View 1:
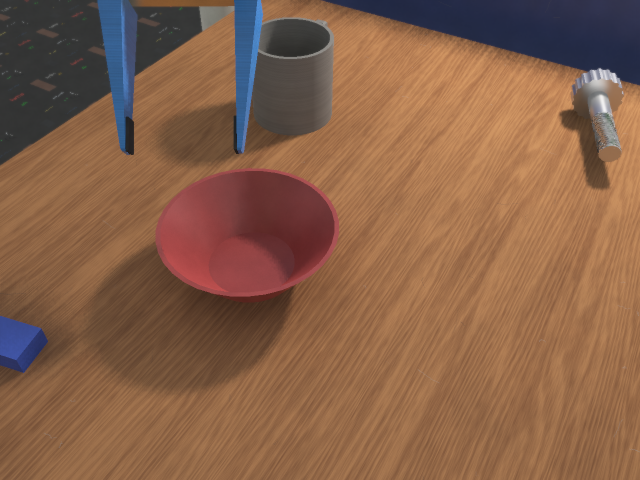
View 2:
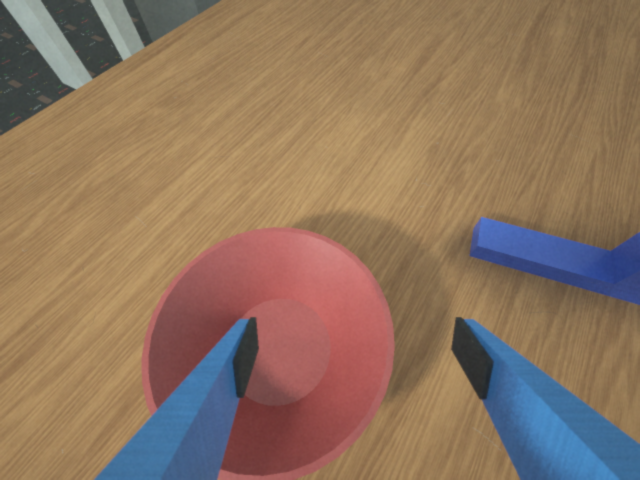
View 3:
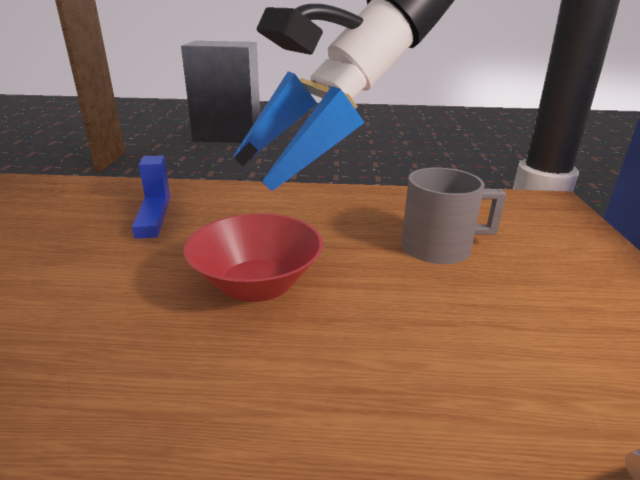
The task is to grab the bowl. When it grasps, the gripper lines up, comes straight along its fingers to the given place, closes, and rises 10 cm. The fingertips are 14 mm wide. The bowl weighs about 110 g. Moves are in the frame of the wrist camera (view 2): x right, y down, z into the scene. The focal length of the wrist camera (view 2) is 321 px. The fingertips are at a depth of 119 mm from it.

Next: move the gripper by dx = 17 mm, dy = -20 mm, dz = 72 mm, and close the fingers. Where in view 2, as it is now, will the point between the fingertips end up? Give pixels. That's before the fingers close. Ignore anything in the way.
(370, 263)

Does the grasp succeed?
No.

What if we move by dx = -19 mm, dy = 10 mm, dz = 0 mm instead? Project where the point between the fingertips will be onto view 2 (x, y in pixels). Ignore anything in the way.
(304, 360)

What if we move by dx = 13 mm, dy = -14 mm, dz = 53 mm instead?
(368, 278)
